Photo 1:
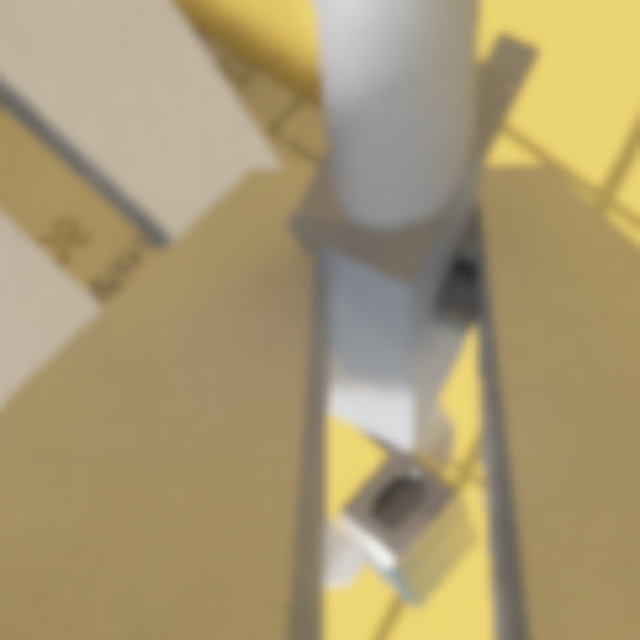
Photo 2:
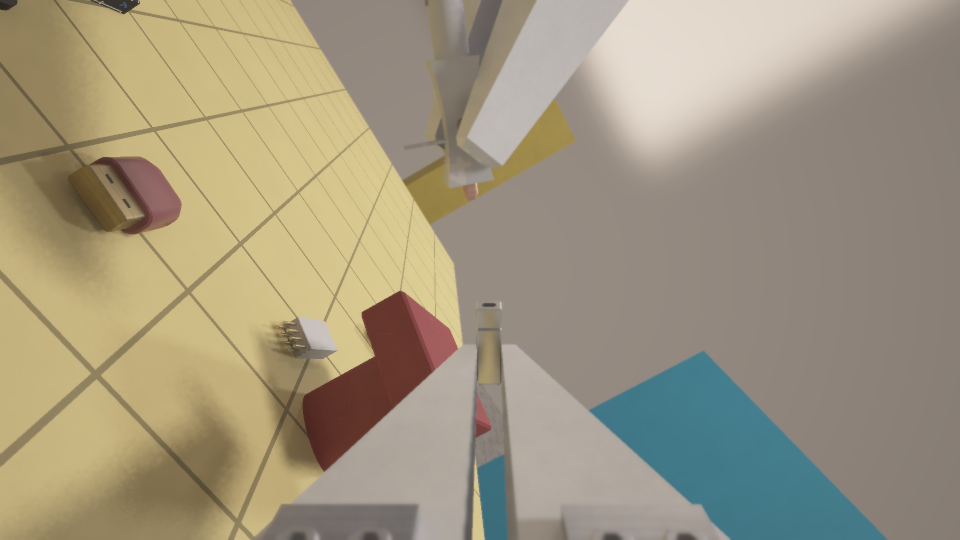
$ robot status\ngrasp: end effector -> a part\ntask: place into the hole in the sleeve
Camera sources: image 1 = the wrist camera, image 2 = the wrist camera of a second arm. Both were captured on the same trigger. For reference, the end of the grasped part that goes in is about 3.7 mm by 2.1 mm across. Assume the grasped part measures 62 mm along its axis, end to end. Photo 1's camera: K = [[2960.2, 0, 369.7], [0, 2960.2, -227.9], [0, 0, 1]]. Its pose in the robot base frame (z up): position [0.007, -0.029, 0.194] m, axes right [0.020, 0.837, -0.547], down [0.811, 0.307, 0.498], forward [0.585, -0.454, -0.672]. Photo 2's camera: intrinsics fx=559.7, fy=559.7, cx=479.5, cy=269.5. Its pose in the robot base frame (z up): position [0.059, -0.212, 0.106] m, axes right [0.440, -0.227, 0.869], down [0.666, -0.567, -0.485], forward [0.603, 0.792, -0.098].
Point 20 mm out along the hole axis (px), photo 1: (371, 448)
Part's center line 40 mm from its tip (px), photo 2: (447, 25)
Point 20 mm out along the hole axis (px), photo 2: (488, 233)
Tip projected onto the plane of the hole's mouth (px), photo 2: (473, 305)
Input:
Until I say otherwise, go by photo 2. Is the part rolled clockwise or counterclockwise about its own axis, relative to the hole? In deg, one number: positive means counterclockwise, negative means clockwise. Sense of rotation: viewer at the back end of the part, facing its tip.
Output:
+16.4
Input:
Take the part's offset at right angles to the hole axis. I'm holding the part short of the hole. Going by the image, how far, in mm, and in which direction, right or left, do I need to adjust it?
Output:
4.3 mm, right
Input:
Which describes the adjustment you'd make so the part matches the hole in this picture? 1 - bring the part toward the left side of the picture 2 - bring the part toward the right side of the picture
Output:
2
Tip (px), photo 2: (471, 199)
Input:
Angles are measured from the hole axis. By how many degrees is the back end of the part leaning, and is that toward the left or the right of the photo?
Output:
6.5°, toward the left.
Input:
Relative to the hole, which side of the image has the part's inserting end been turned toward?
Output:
Right
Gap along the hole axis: 29.1 mm
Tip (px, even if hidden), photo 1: (405, 359)
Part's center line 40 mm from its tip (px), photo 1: (401, 96)
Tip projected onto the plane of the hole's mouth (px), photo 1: (439, 448)
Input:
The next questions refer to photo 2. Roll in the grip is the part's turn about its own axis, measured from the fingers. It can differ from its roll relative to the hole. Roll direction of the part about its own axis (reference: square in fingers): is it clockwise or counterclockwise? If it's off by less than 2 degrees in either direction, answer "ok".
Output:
Clockwise
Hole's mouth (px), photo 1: (398, 501)
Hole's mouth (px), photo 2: (488, 304)
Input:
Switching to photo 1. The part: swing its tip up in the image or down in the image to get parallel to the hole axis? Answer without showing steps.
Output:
Up
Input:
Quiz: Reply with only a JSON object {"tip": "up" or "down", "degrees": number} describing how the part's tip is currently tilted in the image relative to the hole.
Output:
{"tip": "down", "degrees": 5.2}
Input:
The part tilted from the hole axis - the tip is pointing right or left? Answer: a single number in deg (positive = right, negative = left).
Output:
-4.0
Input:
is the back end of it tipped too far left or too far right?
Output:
right
